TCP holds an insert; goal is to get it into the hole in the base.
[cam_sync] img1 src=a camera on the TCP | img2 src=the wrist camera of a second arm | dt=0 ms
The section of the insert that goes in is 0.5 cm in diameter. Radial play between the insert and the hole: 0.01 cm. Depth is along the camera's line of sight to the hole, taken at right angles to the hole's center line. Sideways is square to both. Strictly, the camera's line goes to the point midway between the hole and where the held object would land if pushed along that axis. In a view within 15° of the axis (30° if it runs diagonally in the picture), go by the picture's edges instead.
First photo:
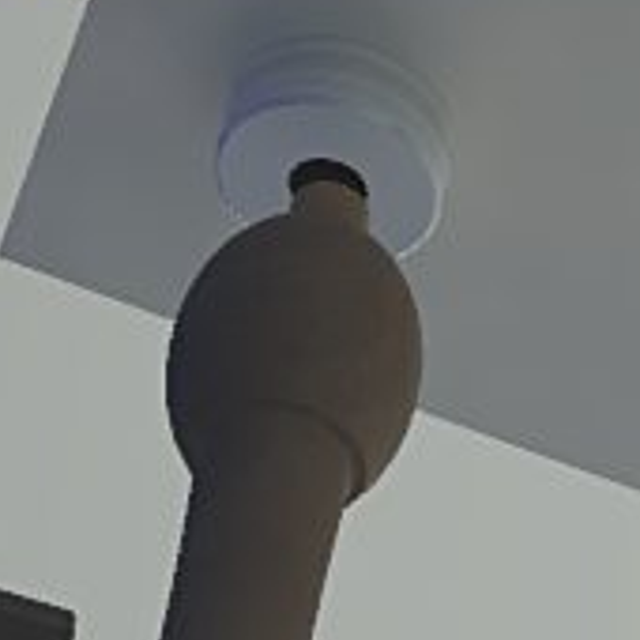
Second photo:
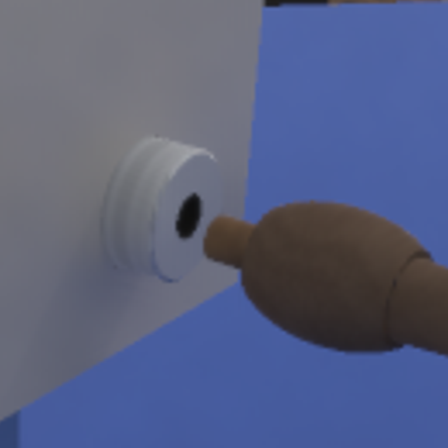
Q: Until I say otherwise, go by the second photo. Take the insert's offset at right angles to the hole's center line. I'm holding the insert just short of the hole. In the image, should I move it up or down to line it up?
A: up
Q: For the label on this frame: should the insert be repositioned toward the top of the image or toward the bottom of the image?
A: Top
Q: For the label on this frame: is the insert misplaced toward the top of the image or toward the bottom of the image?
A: Bottom
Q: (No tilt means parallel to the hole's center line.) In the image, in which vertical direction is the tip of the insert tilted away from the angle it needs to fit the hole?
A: Up
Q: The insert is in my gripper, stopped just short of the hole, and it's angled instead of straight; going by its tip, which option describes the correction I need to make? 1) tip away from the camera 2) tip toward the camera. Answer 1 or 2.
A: 2
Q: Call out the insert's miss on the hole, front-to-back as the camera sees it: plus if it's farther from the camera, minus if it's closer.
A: -2.8 mm
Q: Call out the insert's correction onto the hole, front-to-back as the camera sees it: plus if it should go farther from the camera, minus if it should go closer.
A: +2.8 mm
